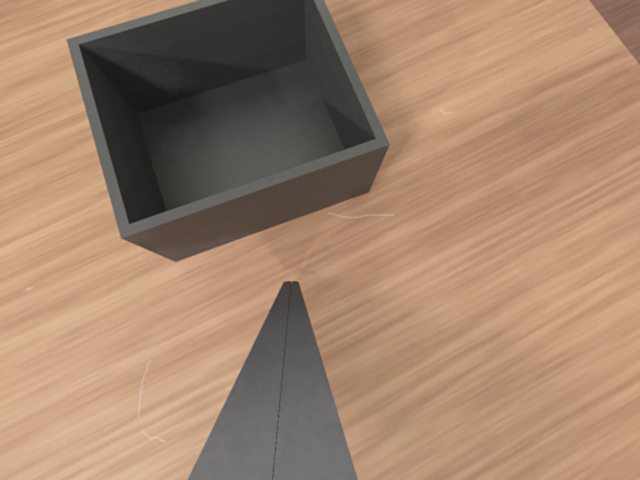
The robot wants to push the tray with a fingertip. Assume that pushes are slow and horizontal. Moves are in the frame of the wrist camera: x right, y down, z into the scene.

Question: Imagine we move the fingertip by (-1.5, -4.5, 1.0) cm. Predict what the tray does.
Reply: It slides along with almost no turn.
